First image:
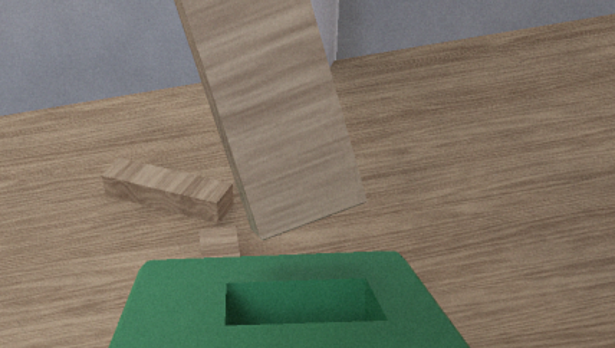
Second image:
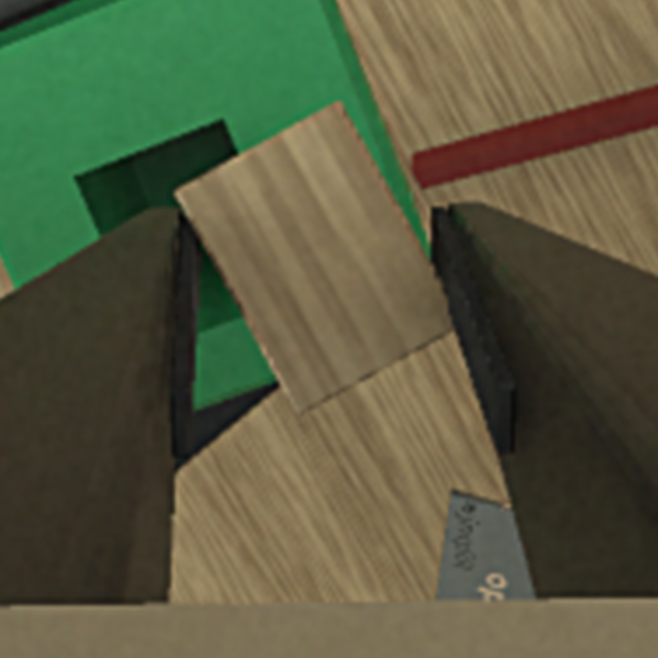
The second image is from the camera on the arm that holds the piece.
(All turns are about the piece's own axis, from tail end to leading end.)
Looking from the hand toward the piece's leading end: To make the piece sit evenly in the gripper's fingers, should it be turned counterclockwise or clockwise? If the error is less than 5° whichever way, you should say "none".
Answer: Clockwise
